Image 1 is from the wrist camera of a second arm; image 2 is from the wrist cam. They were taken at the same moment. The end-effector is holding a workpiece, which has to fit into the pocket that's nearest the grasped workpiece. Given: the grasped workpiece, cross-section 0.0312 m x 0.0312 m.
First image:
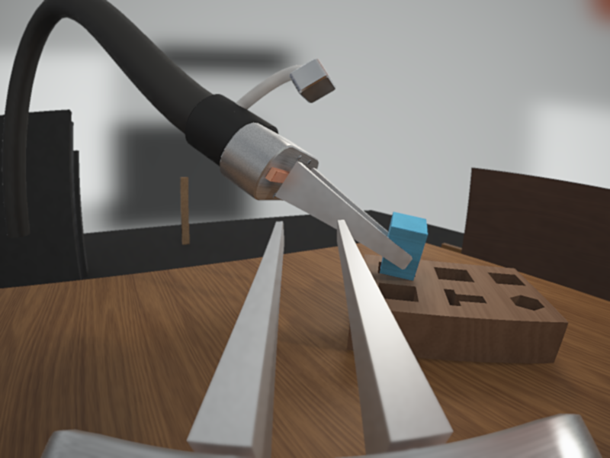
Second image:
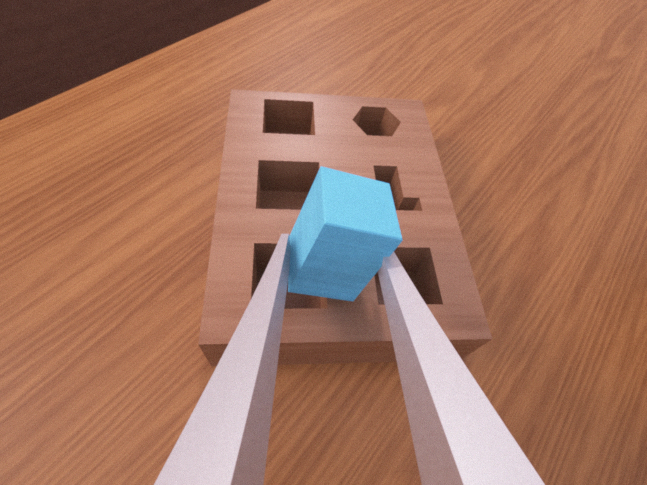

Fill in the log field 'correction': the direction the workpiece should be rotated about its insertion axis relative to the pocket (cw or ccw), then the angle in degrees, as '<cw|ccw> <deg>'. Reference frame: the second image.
ccw 2

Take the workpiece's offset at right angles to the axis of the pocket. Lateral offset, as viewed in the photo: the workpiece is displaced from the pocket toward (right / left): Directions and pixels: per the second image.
Right

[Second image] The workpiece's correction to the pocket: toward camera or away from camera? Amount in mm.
Toward camera, 1.8 mm.

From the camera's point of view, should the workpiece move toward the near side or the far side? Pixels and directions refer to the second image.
Toward the near side.

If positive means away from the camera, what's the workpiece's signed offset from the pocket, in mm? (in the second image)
+1.8 mm

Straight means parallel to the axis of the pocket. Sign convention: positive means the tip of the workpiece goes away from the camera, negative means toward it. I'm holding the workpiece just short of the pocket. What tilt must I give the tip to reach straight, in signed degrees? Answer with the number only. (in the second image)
9

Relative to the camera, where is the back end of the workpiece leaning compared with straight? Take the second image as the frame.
Away from the camera

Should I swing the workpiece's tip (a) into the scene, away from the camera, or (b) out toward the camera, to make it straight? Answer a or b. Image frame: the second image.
a

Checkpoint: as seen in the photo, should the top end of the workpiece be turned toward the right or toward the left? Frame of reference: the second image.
left
